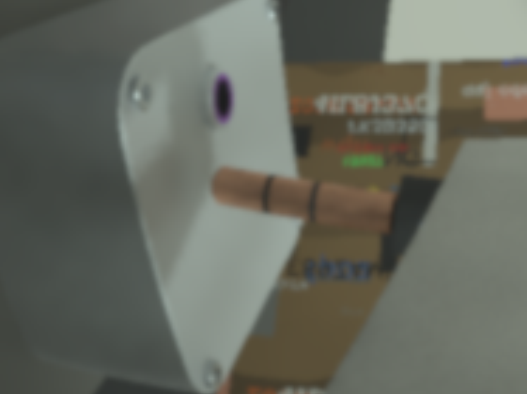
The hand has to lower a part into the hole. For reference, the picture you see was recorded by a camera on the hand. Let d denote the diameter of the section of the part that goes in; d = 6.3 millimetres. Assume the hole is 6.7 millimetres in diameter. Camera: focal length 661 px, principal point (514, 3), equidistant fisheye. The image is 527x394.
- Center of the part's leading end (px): (216, 183)
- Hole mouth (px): (223, 98)
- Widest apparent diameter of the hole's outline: 39 px
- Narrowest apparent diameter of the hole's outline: 16 px
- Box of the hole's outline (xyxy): [215, 79, 231, 118]
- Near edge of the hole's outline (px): (215, 97)
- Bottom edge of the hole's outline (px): (223, 118)
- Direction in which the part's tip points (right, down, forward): [-0.99, -0.12, -0.06]
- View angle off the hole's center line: 66 deg
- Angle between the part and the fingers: 91 deg
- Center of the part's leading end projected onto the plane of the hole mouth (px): (207, 183)
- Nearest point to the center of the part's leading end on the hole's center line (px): (231, 98)
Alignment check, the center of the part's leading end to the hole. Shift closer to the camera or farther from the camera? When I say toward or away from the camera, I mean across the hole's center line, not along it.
Farther
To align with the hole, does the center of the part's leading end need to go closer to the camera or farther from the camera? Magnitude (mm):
6.5 mm farther
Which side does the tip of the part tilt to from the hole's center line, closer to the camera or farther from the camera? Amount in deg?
4 deg closer
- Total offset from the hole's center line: 15.6 mm
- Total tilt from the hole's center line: 9 deg
